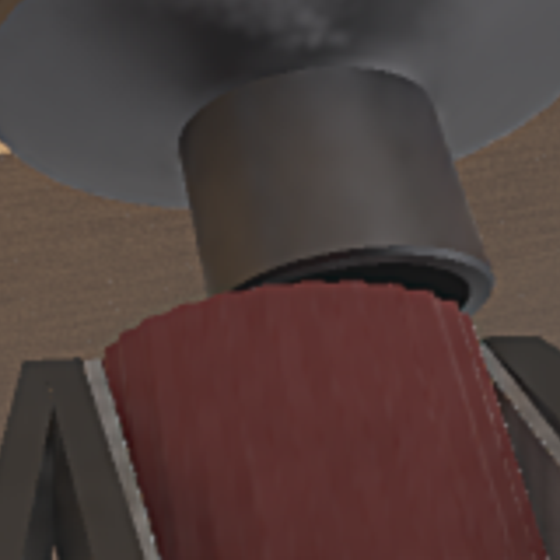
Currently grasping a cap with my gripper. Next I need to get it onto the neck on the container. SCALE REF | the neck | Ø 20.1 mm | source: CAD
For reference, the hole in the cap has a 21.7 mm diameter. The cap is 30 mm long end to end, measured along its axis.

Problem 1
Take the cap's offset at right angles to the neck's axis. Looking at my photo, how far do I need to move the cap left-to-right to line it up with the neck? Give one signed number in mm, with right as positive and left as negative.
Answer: +5.5 mm
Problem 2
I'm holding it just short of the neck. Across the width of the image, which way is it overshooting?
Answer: To the left.
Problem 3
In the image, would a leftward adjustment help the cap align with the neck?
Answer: No
